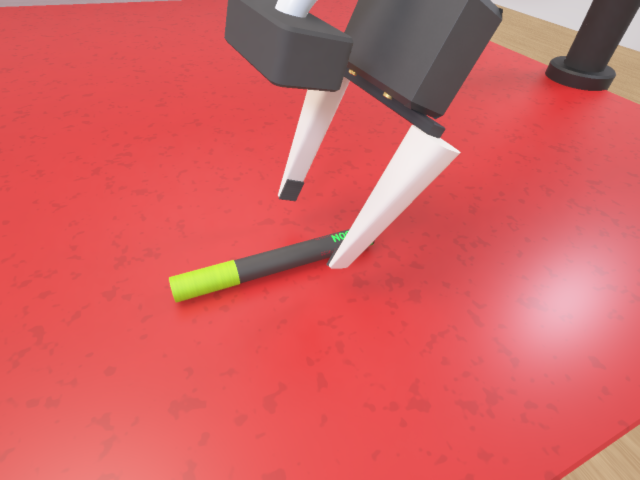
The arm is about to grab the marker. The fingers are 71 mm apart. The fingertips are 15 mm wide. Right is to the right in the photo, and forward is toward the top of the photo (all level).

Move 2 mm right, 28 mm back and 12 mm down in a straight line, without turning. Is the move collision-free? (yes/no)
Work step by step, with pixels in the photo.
Path of the gripper's tip: [309, 229] to [311, 271]
Height above the table: 22 mm to 10 mm
Nothing is in the way.
Answer: yes
